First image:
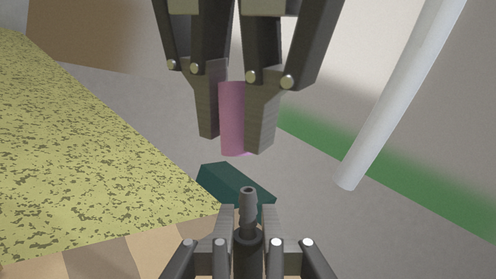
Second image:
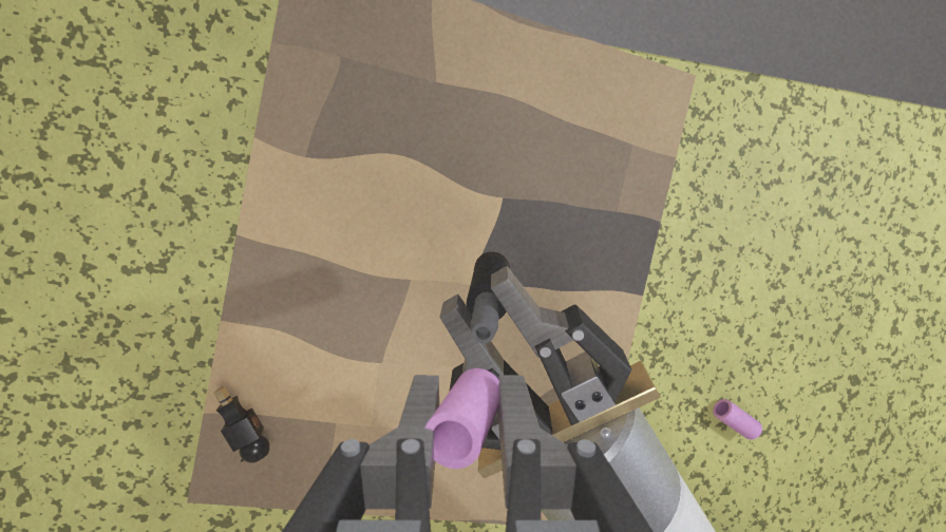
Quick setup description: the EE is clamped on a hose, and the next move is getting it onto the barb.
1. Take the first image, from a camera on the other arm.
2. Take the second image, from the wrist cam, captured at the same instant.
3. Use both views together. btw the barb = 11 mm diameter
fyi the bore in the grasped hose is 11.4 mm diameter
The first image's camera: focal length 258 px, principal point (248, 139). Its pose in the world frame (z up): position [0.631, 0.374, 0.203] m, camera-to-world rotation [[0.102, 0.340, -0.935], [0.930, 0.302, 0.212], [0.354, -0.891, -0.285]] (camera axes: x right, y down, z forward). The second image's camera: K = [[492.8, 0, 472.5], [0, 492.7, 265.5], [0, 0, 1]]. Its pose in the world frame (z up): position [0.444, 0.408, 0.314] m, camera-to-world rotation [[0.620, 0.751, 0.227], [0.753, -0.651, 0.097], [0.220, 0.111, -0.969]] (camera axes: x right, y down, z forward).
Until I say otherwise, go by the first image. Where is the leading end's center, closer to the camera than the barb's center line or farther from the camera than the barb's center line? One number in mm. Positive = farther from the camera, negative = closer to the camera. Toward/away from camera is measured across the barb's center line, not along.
-8
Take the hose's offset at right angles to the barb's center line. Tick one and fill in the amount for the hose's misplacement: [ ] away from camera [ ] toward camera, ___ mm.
Toward camera, 8 mm
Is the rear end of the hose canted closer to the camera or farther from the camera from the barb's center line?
Farther
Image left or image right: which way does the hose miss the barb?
Image left
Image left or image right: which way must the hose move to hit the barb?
Image right
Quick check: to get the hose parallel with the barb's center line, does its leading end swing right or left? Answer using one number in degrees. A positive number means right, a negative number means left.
-2
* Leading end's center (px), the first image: (237, 153)
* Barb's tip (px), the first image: (247, 189)
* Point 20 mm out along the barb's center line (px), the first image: (247, 155)
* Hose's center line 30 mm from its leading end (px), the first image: (235, 91)
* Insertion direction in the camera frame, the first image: [0.00, 0.95, 0.31]
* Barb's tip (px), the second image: (483, 333)
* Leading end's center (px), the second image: (479, 391)
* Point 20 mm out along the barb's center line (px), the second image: (479, 359)
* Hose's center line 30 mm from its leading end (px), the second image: (455, 433)
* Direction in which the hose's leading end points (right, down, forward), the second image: [0.23, -0.14, 0.96]
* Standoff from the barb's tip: 24 mm
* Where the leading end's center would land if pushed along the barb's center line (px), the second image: (483, 356)
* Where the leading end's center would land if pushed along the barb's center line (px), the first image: (238, 197)
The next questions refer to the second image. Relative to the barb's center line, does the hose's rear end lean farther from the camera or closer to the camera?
Closer
